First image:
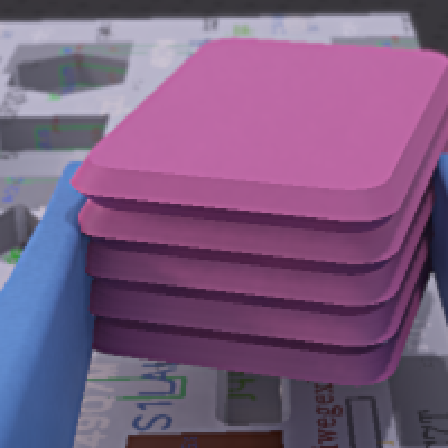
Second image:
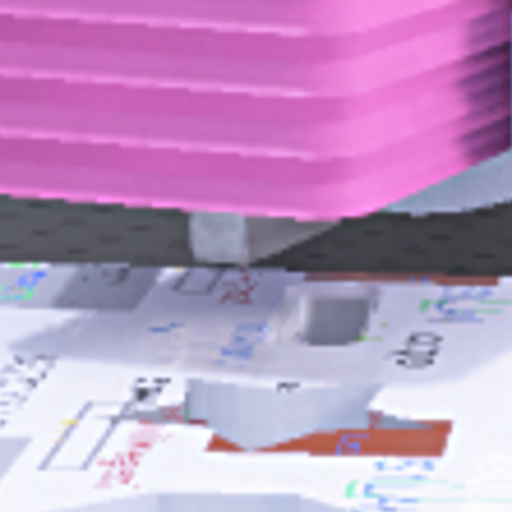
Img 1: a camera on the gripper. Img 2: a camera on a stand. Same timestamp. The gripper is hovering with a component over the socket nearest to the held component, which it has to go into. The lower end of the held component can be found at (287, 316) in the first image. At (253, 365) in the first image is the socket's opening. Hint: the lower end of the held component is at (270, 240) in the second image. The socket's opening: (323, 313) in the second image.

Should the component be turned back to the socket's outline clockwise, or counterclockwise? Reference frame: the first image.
counterclockwise
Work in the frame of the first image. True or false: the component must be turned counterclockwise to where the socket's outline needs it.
True
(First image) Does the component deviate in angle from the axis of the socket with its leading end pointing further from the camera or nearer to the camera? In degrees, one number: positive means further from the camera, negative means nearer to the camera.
-0.3
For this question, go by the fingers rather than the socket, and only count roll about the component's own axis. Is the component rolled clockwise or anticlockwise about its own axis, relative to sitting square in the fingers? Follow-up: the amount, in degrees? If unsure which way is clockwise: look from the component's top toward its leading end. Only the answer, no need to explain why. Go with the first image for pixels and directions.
16.1 deg clockwise
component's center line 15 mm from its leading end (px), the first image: (285, 207)
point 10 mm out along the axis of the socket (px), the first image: (251, 296)
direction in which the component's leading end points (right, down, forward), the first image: [0.01, 0.91, 0.42]
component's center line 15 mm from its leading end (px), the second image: (263, 65)
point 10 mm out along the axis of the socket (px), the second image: (320, 199)
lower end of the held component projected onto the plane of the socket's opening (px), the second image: (273, 314)
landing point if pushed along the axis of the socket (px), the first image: (287, 360)
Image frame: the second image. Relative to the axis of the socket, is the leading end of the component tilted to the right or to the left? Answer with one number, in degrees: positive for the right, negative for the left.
+0.2
